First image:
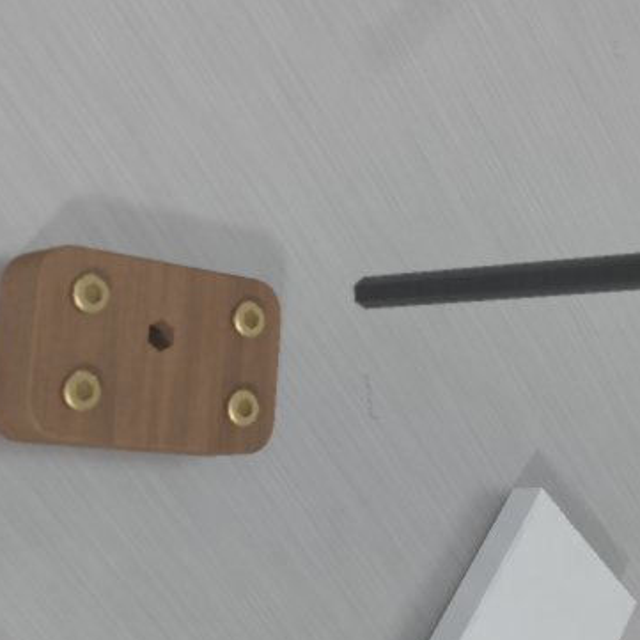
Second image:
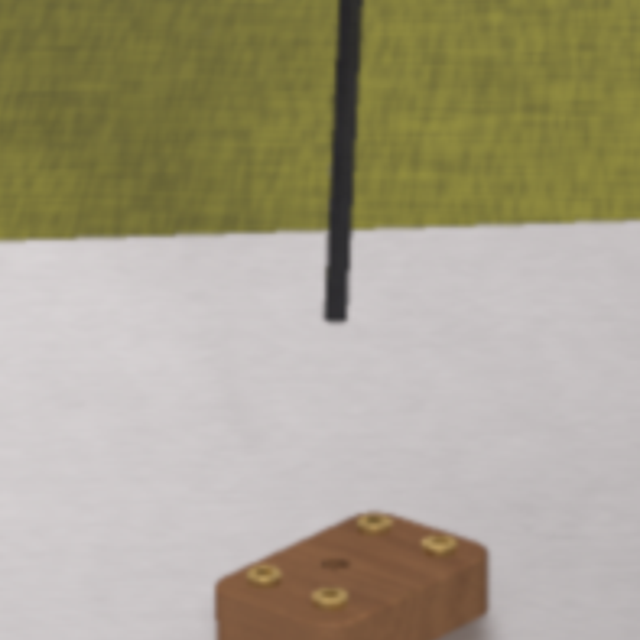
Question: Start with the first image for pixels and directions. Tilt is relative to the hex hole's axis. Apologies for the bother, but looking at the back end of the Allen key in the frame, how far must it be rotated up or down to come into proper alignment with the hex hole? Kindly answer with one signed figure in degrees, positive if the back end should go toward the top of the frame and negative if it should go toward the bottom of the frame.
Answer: +3°
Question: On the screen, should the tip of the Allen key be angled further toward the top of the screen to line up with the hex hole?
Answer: No
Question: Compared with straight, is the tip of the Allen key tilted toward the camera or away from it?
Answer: The tip is tilted 2° toward the camera.
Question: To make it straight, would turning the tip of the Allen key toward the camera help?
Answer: No
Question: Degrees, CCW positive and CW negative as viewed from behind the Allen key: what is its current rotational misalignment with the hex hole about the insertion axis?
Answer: 12°
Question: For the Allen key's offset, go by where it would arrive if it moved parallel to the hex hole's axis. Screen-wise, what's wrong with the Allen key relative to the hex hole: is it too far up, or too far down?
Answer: It's too far up on the screen.
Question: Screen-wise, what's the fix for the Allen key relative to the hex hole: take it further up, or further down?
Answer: Take it further down on the screen.
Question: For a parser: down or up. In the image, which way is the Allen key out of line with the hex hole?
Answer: up
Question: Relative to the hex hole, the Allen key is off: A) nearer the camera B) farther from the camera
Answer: B
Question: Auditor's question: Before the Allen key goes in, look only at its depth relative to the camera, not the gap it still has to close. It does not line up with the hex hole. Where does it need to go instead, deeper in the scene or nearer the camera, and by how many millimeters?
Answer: Nearer the camera, 3 mm
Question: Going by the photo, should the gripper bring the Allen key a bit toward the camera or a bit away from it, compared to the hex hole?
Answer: A bit toward the camera, 3 mm.
